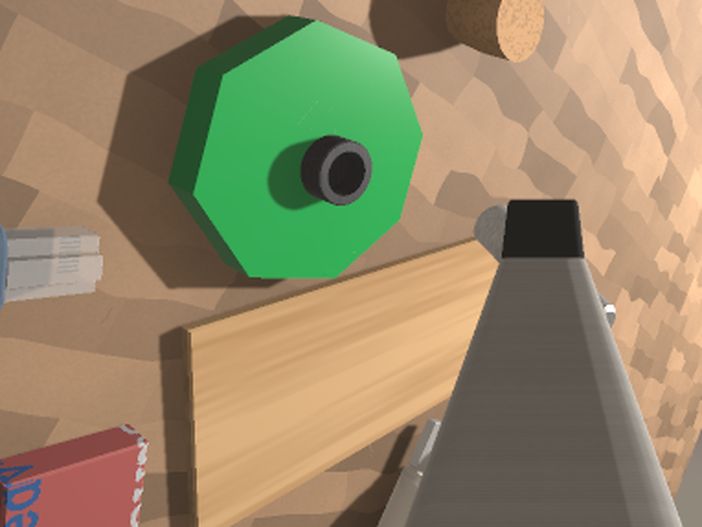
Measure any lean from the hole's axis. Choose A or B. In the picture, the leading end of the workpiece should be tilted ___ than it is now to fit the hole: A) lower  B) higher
A

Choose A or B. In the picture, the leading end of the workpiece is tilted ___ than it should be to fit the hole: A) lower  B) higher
B

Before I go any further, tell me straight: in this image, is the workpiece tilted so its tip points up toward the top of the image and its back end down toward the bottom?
Yes

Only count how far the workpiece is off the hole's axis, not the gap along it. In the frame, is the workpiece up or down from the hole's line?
It's up from the line in the frame.

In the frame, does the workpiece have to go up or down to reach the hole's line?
It has to go down in the frame.

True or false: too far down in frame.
False
